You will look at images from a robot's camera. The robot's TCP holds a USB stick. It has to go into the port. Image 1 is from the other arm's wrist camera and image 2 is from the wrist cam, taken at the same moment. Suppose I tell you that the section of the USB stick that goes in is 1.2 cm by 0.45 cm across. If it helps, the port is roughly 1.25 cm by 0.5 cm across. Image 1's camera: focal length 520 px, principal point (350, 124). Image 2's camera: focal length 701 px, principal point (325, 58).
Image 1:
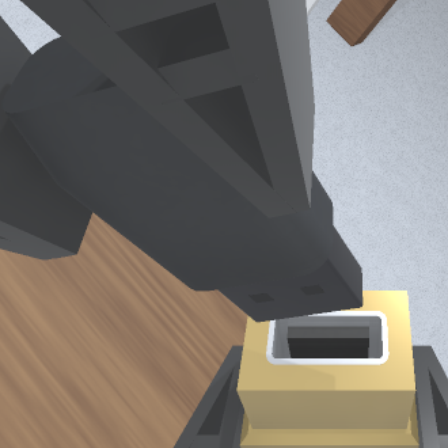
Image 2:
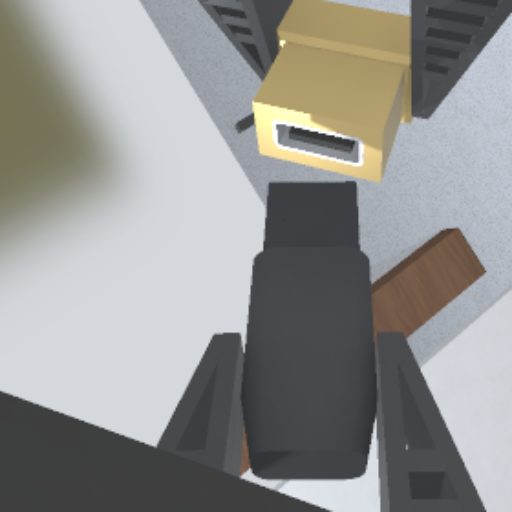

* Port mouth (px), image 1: (327, 336)
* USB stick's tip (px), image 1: (309, 295)
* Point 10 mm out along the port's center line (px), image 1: (325, 293)
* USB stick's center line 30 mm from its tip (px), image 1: (143, 111)
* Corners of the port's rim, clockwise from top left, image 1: (275, 316), (381, 316), (383, 358), (271, 358)
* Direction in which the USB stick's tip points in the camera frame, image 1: [0.31, 0.63, 0.71]
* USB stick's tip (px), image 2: (312, 191)
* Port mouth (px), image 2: (317, 142)
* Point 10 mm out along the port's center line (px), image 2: (294, 197)
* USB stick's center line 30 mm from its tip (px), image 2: (309, 414)
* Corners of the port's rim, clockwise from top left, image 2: (275, 122), (359, 141), (359, 163), (278, 144)
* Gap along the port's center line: 8 mm
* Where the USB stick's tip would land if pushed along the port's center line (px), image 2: (329, 150)
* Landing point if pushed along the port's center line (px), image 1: (312, 327)

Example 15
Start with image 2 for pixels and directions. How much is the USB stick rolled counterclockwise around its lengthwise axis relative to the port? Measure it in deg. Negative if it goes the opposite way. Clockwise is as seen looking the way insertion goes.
0.0

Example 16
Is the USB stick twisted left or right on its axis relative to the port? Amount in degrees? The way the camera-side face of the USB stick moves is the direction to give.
0.0°

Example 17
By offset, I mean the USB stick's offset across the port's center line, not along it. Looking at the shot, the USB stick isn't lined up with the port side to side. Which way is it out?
Right

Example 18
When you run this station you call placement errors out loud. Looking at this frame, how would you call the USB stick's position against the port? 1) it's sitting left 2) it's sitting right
2

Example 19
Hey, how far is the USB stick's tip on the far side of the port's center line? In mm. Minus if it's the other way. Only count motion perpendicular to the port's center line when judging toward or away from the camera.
1

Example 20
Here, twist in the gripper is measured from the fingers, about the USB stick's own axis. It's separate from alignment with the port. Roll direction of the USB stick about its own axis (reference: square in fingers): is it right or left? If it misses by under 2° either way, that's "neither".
neither

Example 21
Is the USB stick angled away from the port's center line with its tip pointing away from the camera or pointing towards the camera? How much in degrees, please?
Away, 9.4°
